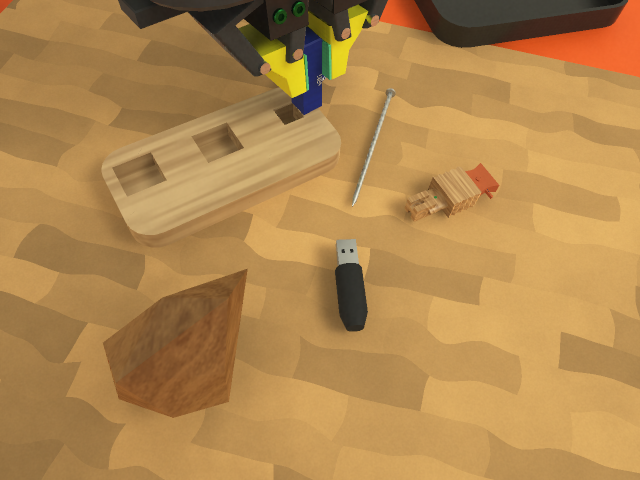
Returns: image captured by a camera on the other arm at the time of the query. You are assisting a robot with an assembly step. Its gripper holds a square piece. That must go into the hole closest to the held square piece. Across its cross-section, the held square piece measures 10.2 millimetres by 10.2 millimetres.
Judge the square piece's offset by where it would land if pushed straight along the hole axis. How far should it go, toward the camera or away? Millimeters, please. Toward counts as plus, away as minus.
+2.6 mm
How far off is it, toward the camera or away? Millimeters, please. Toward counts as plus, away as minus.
-2.6 mm
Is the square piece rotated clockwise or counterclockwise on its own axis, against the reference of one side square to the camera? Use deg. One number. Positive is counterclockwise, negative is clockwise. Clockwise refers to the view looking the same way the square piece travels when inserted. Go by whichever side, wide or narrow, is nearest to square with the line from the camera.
34
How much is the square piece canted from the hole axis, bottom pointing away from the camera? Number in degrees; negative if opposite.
0
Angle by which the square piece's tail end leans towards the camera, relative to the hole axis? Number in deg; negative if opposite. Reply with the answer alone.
0
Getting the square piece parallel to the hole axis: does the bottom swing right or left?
left
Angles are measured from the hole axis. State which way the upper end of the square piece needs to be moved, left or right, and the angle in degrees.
Right, 3 degrees
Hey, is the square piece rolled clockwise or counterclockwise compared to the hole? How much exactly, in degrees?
counterclockwise, 4°
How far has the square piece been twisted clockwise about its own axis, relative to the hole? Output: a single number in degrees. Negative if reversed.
-4
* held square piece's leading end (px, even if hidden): [306, 105]
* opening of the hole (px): [288, 113]
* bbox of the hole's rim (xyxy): [273, 102, 303, 124]
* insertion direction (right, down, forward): [-0.05, 0.51, 0.86]
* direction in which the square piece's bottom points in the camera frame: [0.00, 0.51, 0.86]
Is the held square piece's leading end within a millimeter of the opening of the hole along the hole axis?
no
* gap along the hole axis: 3.2 mm
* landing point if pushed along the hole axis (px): [306, 109]
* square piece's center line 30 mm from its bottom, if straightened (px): [308, 52]
